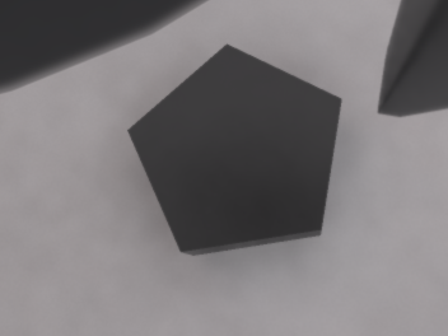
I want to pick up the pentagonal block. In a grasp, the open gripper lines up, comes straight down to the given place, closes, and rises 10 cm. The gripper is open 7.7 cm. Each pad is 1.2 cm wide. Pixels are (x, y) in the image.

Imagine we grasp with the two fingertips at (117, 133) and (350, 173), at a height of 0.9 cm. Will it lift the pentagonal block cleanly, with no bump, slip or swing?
Yes
